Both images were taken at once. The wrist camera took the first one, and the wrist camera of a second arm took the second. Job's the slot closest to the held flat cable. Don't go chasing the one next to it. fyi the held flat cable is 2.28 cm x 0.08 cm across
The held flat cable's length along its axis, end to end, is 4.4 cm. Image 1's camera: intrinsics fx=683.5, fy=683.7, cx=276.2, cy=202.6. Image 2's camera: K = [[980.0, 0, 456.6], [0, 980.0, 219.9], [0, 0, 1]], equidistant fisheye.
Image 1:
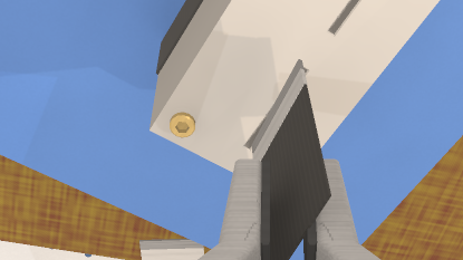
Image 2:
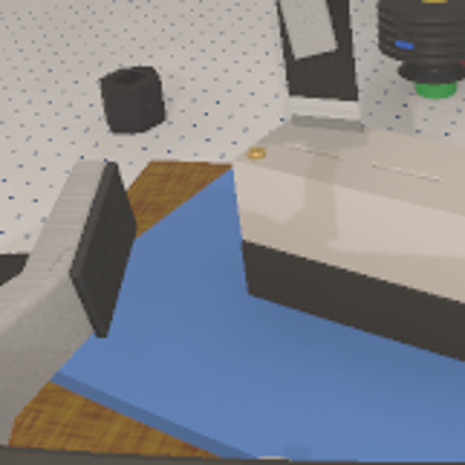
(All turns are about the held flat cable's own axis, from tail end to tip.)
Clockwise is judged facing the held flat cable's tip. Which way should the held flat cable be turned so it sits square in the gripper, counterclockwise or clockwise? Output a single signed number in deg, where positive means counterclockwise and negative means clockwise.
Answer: -26
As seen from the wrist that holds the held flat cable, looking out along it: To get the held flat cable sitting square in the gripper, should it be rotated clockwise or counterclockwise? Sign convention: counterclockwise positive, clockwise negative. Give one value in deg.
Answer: +26
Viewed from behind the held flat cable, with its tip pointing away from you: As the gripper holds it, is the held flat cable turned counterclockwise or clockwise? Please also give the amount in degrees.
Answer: 26 degrees clockwise
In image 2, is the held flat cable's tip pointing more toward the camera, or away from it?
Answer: Away
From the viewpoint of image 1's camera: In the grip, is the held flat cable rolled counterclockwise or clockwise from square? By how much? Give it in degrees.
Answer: 26 degrees clockwise
